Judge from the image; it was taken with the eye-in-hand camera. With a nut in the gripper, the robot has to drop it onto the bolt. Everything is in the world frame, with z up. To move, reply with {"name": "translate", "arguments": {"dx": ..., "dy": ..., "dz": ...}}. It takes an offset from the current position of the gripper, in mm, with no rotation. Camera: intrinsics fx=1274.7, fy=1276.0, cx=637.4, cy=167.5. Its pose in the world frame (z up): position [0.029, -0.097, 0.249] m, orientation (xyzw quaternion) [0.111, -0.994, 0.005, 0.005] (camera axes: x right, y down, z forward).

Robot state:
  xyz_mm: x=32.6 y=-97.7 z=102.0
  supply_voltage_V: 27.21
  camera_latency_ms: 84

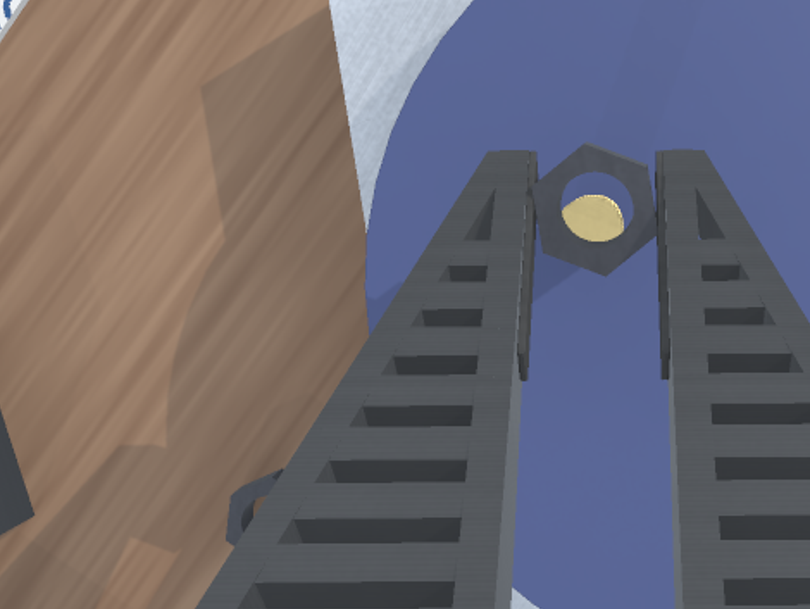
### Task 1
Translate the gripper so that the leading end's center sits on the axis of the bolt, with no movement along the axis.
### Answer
{"name": "translate", "arguments": {"dx": 0.3, "dy": 3.1, "dz": 0.0}}
